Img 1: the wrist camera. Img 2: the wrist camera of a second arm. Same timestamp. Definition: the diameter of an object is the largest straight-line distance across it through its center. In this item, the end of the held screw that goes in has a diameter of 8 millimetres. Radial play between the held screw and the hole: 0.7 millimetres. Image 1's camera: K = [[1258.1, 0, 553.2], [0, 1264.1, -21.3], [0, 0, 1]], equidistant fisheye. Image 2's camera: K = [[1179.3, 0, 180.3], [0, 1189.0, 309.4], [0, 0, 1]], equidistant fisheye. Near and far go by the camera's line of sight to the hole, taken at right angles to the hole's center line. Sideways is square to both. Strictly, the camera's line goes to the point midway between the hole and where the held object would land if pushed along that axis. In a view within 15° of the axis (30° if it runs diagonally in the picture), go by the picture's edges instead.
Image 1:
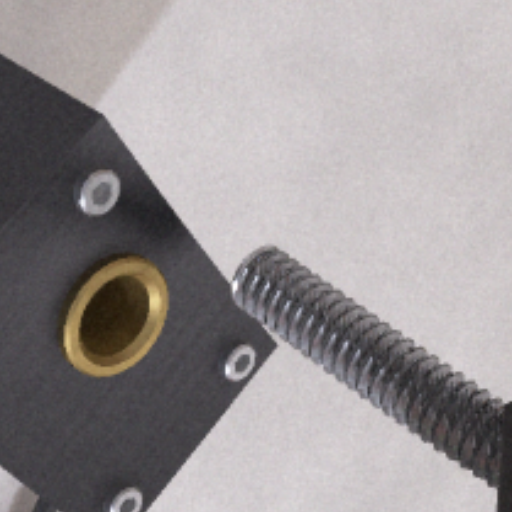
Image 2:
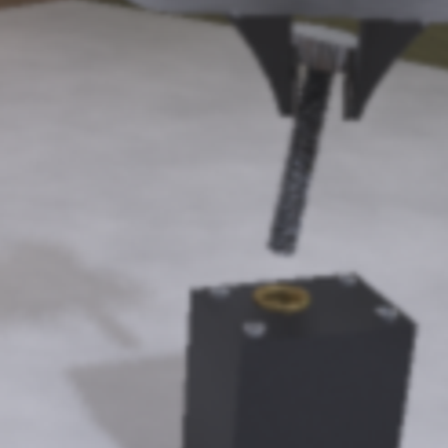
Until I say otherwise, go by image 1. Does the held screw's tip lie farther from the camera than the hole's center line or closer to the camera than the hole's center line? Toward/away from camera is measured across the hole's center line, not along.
farther
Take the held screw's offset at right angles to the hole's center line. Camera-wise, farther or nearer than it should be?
Farther
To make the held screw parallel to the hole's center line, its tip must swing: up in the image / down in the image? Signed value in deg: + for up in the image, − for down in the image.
-5
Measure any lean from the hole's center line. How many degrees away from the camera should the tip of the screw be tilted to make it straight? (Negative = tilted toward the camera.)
6°
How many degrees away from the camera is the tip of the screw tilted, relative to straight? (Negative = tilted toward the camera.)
-6°
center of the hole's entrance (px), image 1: (120, 319)
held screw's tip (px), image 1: (254, 274)
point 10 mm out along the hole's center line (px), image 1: (180, 362)
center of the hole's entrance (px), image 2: (282, 294)
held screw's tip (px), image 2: (280, 250)
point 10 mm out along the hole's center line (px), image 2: (285, 256)
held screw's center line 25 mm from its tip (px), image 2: (301, 157)
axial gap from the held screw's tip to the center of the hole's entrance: 6.0 mm
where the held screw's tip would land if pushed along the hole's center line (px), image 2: (278, 272)
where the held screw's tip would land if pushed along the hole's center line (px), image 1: (218, 252)
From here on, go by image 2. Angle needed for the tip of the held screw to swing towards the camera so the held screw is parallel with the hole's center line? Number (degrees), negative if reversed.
0
